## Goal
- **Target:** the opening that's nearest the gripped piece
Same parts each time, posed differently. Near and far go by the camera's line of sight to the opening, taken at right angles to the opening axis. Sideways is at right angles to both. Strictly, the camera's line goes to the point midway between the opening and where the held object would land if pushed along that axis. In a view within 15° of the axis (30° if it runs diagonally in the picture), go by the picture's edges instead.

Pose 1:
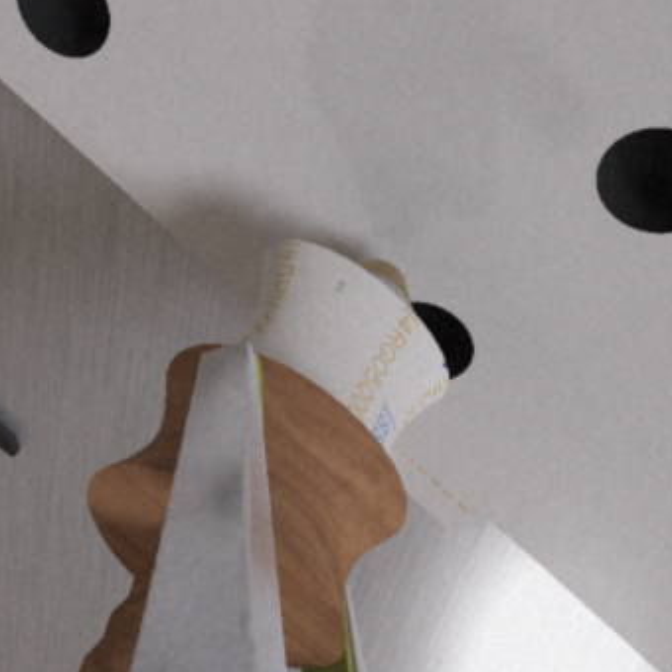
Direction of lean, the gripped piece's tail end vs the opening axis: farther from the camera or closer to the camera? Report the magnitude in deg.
1 degree farther
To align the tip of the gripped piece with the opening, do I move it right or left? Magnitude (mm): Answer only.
9.2 mm right
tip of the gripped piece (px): (380, 281)
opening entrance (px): (424, 342)
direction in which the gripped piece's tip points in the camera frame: [0.44, -0.69, 0.57]
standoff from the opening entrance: 4.6 mm

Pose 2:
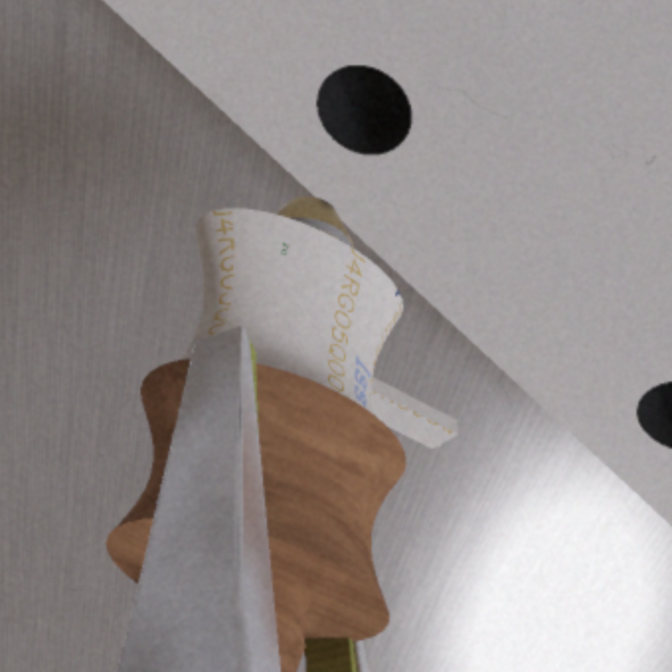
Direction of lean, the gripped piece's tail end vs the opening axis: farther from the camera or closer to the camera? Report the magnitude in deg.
5 degrees farther
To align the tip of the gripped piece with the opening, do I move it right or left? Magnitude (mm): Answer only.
1.7 mm left
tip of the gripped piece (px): (309, 215)
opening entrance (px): (363, 111)
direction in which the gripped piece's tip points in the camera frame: [0.19, -0.87, 0.47]
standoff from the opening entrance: 24.7 mm

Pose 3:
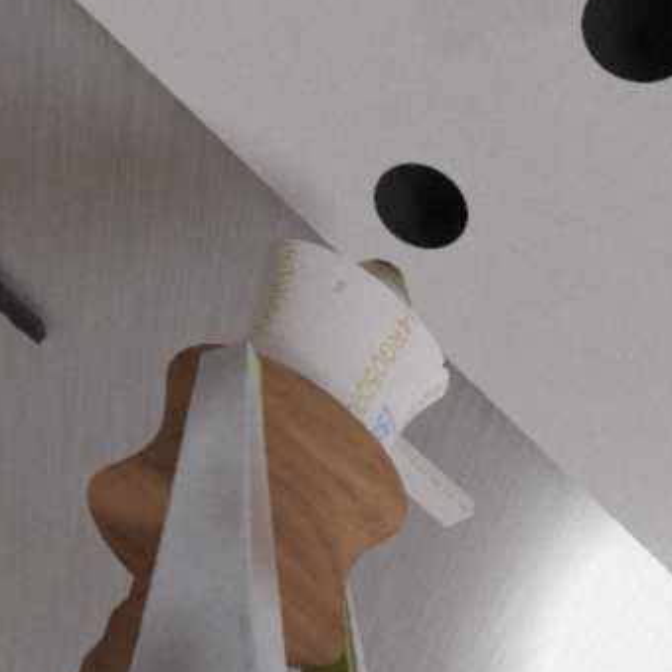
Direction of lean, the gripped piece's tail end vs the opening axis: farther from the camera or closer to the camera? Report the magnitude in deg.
2 degrees closer
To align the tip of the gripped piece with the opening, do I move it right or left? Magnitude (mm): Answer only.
1.3 mm left
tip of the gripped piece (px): (380, 281)
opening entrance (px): (420, 207)
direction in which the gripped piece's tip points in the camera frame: [0.44, -0.69, 0.57]
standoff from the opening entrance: 17.7 mm
